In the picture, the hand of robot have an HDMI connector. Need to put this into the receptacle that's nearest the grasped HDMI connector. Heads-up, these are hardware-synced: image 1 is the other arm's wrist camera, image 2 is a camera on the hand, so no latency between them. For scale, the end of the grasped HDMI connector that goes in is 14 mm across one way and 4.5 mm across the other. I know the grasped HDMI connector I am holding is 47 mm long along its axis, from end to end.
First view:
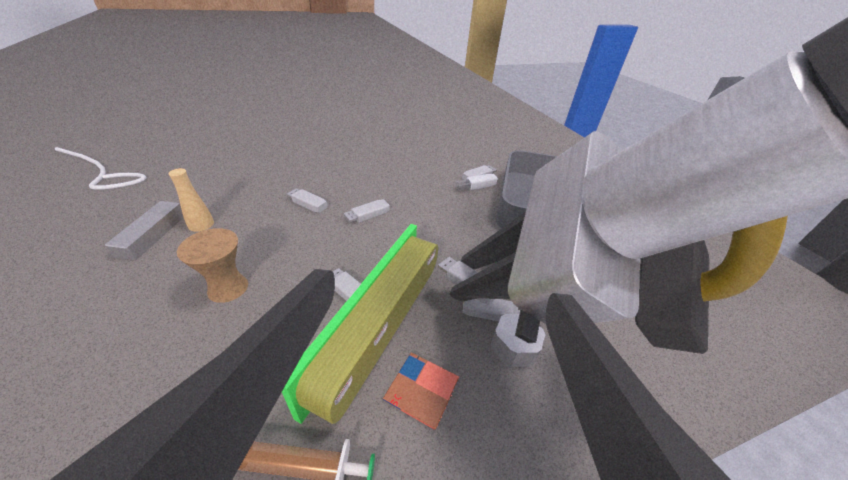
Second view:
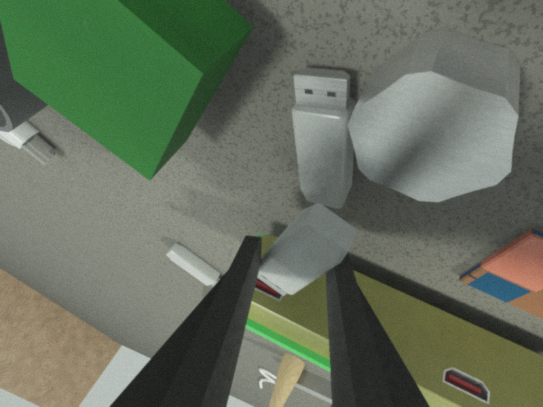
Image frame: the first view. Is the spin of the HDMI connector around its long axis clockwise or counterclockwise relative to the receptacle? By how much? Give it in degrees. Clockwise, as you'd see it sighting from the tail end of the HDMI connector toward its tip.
Clockwise, 3°
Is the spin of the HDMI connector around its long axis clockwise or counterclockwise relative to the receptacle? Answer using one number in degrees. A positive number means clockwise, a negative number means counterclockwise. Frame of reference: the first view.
+3
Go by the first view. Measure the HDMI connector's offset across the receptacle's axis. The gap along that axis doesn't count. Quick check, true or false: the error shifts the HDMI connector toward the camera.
True
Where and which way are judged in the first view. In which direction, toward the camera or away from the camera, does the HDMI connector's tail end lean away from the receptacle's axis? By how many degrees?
Toward, 9°
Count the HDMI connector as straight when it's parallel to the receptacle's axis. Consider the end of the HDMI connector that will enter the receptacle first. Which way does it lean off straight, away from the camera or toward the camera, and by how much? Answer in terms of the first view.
Away from the camera, 9°
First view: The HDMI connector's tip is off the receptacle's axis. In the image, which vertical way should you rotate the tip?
Down
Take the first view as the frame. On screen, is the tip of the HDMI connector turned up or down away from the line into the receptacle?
up
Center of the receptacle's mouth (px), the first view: (431, 257)
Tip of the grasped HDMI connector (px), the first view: (442, 262)
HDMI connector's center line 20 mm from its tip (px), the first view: (464, 276)
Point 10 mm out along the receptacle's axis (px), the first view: (443, 262)
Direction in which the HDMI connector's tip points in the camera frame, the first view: [-0.75, -0.50, 0.44]
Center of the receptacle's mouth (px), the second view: (265, 285)
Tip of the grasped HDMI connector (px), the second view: (270, 280)
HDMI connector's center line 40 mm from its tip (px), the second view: (319, 236)
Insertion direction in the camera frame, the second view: [-0.07, 0.58, 0.81]
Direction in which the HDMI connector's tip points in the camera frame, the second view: [-0.34, 0.49, 0.80]
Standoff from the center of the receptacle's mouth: 10 mm
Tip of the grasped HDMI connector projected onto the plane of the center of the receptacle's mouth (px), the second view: (268, 290)
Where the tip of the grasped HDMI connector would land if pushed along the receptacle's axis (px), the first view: (430, 258)
